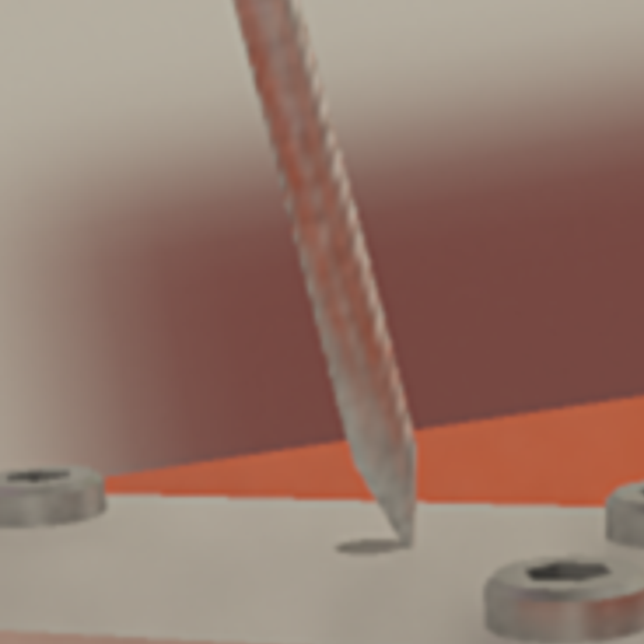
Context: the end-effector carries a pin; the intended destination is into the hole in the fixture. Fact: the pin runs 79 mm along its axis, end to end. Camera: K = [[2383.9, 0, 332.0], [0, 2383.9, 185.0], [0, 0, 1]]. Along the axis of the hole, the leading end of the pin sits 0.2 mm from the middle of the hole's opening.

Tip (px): (410, 548)
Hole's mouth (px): (370, 546)
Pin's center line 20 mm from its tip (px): (299, 127)
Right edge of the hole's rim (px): (406, 544)
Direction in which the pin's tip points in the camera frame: [0.25, 0.97, 0.05]
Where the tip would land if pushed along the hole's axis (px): (410, 552)
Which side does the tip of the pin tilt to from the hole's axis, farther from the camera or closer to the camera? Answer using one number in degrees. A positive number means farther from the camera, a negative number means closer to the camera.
0
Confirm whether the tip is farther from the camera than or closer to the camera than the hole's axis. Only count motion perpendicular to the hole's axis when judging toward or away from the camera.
Closer
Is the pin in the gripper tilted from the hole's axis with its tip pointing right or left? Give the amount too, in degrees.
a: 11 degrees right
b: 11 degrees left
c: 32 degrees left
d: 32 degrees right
a
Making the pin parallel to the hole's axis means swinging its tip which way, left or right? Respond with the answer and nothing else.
Left
